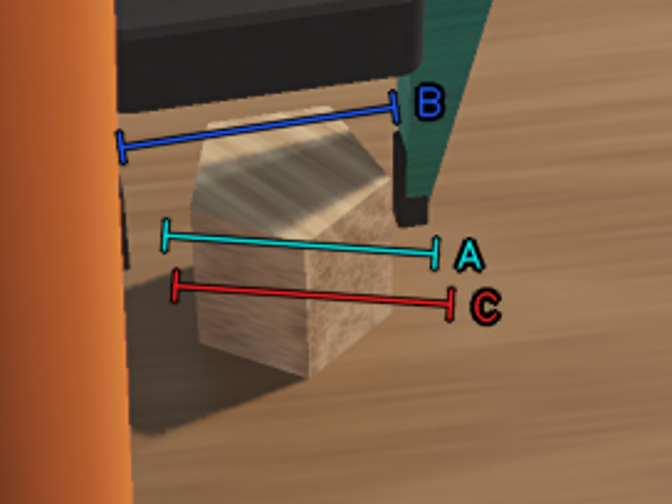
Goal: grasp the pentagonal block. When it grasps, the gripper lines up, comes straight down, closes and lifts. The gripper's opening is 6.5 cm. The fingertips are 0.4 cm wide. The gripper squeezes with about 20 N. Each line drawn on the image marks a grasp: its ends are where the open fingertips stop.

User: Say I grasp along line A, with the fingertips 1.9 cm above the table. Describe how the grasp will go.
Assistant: It's held firmly, and lifts cleanly.
